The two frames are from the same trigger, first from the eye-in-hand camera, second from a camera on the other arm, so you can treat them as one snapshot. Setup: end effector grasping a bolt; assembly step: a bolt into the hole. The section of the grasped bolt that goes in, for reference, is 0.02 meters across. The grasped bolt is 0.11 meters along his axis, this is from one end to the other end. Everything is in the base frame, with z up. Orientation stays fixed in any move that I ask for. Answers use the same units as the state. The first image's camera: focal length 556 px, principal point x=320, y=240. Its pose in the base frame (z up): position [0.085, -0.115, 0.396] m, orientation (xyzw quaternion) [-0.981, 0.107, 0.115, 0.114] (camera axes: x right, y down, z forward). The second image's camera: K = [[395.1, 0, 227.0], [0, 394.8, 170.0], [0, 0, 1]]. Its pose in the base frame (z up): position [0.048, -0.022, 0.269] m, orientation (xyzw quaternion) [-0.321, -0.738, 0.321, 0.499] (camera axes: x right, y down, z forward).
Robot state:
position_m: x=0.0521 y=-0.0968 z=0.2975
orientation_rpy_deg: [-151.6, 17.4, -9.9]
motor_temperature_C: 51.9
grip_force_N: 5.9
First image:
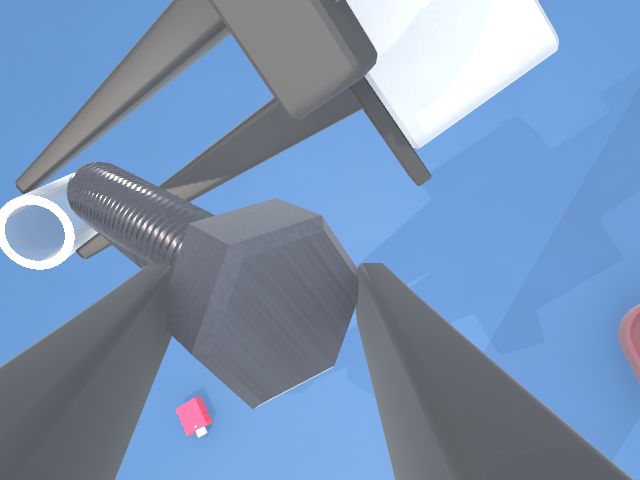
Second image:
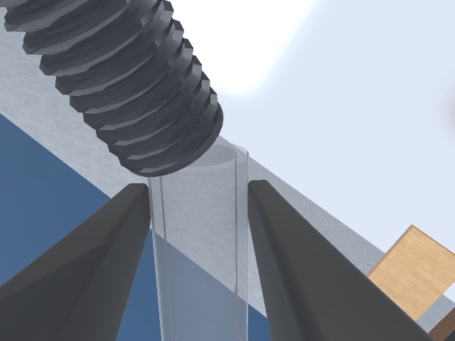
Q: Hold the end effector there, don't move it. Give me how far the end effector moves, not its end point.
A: x=0.0000 y=0.0000 z=0.0000
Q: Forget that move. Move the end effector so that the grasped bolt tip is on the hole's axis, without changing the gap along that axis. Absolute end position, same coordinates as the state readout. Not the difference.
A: x=0.0210 y=-0.1069 z=0.2979
